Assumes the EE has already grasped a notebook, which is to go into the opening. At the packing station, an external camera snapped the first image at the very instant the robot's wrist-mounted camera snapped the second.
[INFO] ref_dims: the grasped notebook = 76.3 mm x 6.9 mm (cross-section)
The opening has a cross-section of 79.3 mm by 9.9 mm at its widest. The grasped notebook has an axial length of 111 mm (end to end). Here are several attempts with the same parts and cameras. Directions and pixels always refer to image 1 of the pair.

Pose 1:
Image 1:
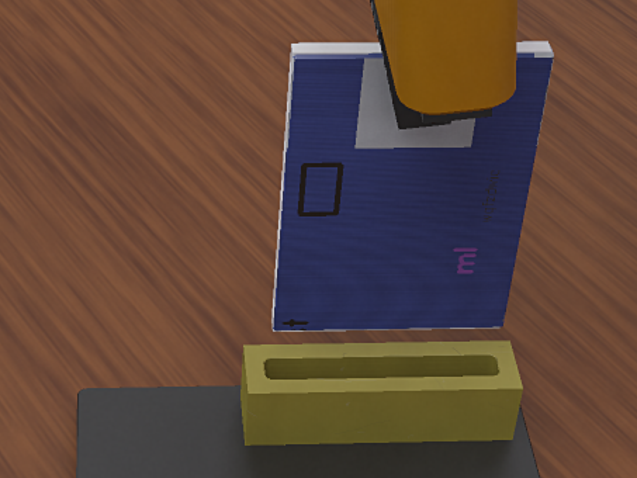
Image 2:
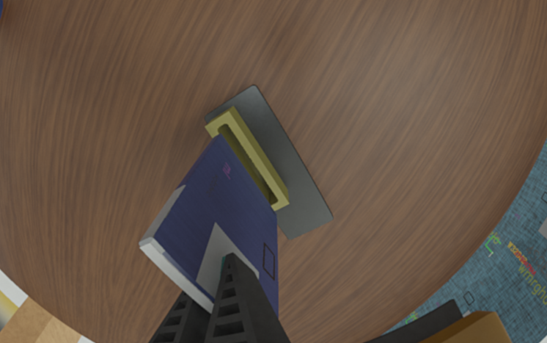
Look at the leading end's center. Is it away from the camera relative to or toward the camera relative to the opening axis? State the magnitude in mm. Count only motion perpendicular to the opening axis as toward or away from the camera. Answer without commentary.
0.0 mm

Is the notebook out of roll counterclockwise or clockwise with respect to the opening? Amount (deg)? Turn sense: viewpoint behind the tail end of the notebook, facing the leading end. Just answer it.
0°
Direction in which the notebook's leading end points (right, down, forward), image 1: [-0.03, 0.79, 0.61]

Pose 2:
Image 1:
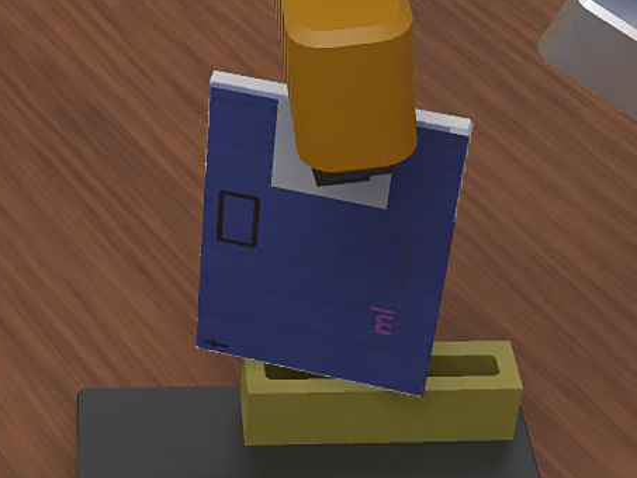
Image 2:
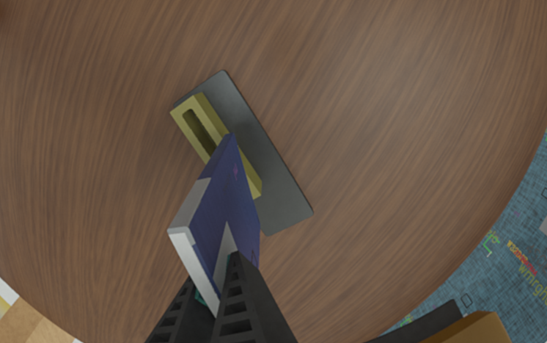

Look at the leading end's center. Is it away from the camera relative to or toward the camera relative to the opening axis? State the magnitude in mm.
13.9 mm toward

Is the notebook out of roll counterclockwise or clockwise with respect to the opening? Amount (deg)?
18° clockwise
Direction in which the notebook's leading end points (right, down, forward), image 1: [-0.04, 0.77, 0.63]

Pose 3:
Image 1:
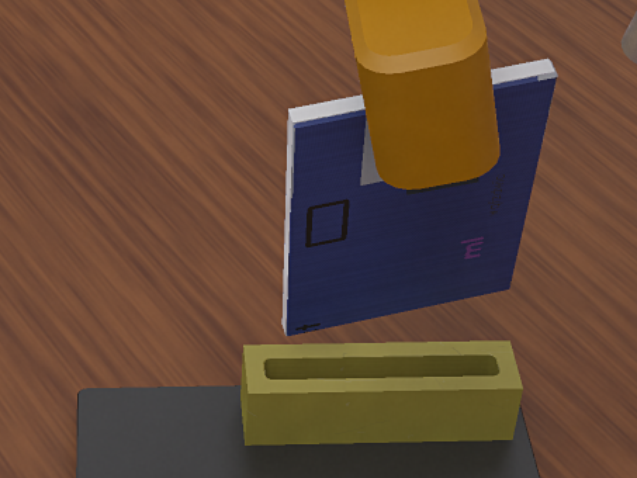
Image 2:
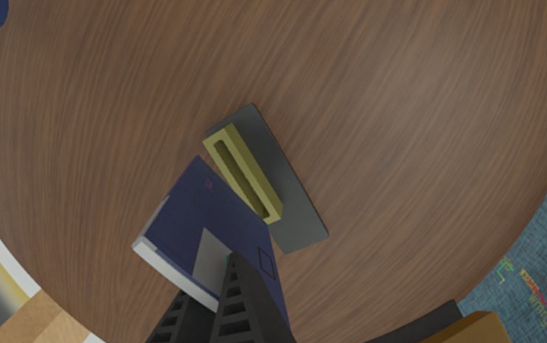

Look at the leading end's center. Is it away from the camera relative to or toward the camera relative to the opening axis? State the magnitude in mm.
2.0 mm away

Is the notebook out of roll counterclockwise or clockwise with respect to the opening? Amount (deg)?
10° counterclockwise
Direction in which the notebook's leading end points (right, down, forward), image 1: [0.02, 0.61, 0.79]

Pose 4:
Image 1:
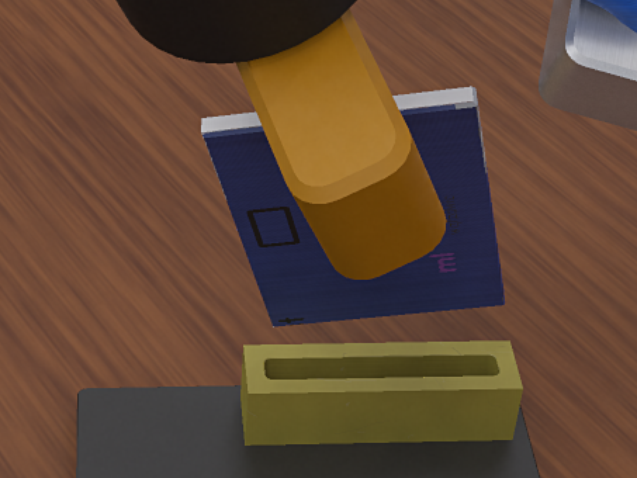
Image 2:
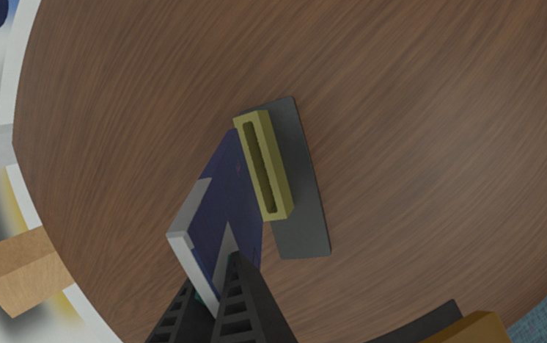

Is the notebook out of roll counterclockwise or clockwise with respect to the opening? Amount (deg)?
5° clockwise
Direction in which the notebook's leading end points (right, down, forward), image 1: [0.21, 0.57, 0.79]
